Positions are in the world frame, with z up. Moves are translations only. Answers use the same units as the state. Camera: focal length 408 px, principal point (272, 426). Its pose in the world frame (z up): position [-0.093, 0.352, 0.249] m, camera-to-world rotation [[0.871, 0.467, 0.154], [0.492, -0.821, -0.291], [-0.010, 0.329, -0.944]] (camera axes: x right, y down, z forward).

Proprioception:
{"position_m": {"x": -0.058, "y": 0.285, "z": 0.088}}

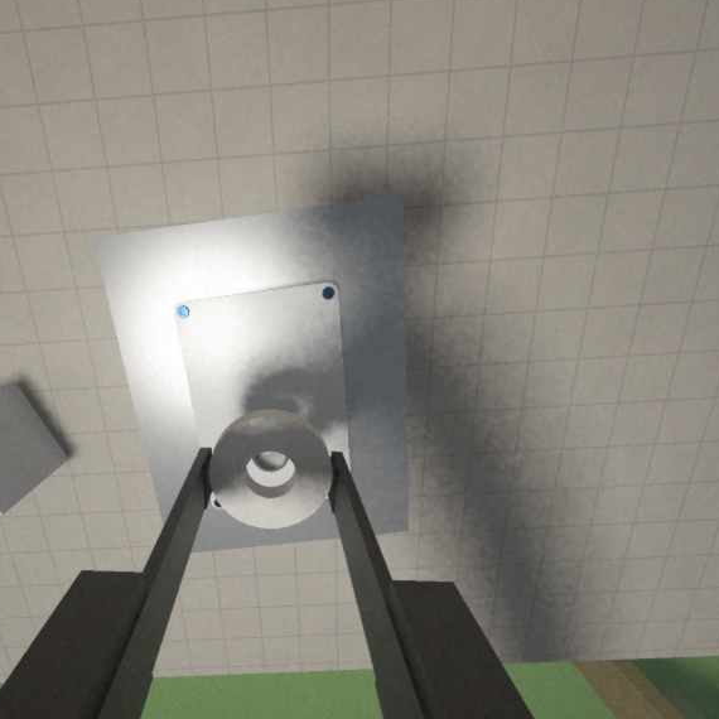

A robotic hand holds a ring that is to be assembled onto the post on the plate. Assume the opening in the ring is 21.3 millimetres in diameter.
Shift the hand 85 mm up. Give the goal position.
{"x": -0.058, "y": 0.285, "z": 0.173}
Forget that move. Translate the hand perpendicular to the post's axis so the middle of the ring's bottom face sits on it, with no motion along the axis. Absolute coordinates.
{"x": -0.057, "y": 0.281, "z": 0.088}
